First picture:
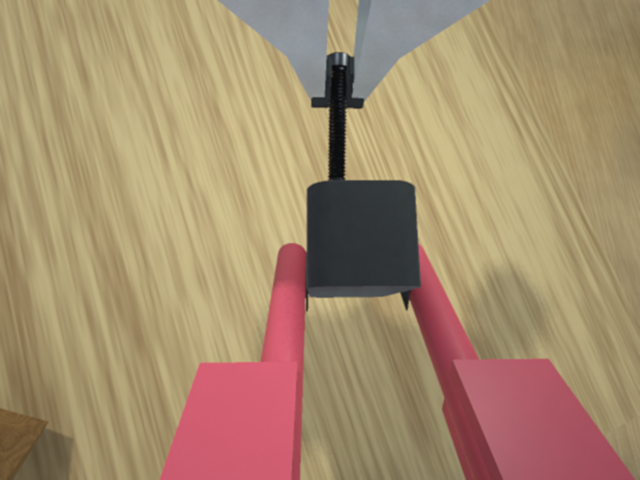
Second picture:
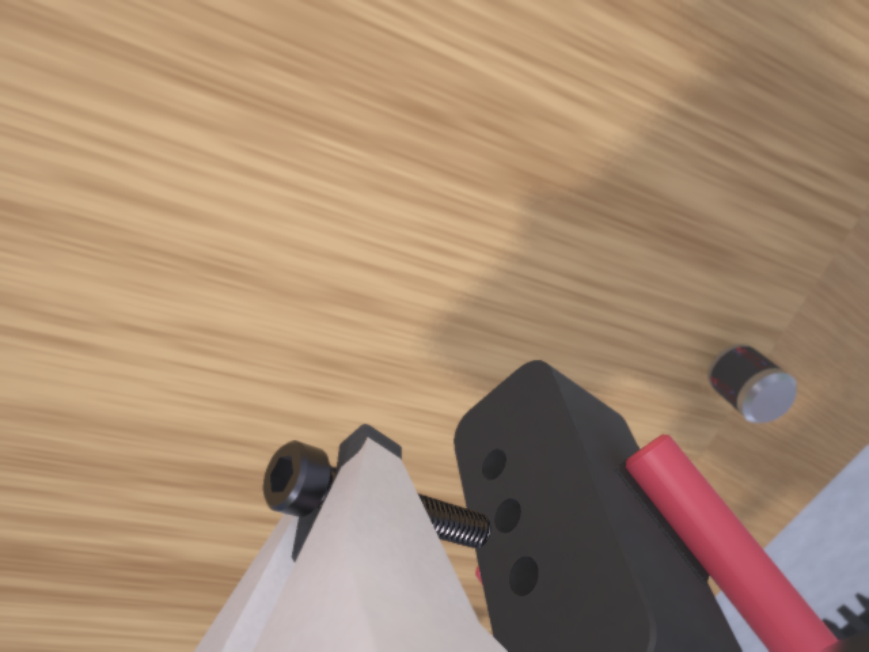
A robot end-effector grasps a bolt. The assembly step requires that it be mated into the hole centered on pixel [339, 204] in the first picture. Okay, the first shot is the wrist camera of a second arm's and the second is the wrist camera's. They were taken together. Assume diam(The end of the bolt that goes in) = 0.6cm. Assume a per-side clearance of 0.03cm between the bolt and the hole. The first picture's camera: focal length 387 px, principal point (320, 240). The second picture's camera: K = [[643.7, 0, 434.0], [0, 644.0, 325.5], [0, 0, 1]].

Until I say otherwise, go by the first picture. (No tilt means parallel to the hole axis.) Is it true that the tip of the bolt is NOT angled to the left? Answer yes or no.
no
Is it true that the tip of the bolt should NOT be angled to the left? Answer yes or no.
yes
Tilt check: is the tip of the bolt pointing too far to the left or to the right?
left
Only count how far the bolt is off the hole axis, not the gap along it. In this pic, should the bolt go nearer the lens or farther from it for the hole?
Nearer
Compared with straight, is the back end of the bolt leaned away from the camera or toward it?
Toward the camera
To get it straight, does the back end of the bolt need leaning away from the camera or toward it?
Away from the camera
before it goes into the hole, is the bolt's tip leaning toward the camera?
no
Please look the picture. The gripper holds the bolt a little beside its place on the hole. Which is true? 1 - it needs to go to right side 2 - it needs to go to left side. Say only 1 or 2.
1
